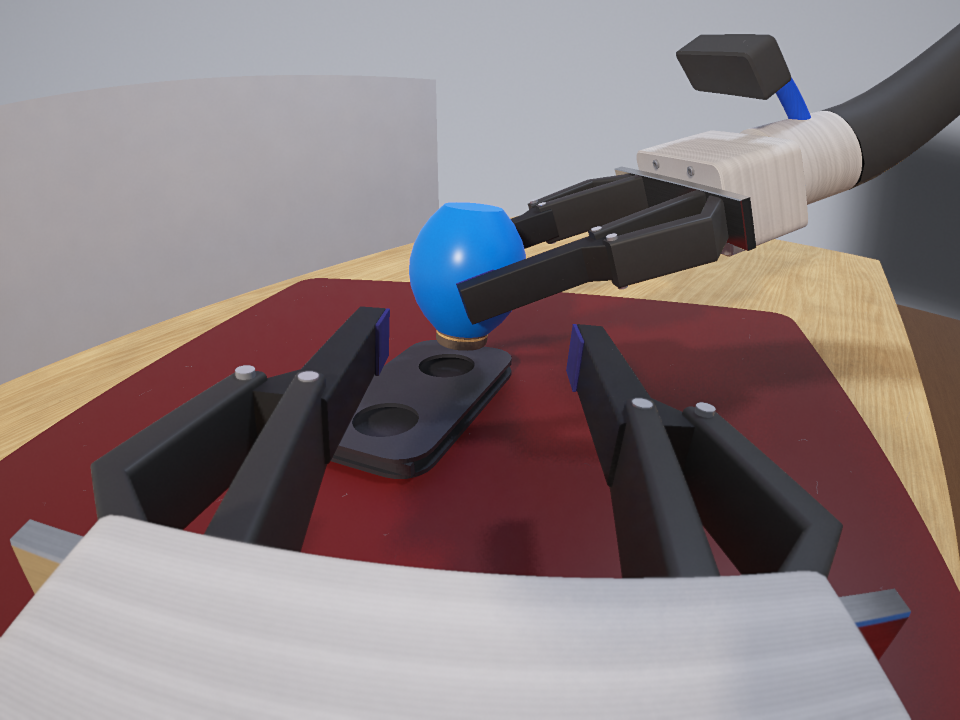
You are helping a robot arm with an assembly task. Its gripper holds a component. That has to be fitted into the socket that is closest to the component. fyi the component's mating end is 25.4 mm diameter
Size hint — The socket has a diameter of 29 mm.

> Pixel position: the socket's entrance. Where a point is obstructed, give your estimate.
(446, 365)
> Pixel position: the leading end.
(461, 341)
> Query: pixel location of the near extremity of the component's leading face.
(462, 350)
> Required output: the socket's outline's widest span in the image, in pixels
56
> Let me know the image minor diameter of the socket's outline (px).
23
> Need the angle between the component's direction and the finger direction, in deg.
67
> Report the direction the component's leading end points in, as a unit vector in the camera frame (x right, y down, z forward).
[-0.10, 0.92, 0.39]
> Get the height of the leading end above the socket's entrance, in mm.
15.2
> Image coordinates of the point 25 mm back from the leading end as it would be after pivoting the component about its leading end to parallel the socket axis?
(460, 292)
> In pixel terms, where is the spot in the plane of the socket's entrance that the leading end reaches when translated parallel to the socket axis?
(462, 369)
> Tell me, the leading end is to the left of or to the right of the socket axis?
Right
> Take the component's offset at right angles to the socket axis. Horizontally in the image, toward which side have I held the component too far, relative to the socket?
The right.
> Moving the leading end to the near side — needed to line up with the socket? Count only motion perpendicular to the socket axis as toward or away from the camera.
No
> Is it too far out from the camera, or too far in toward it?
Too far in toward the camera, 5.6 mm.
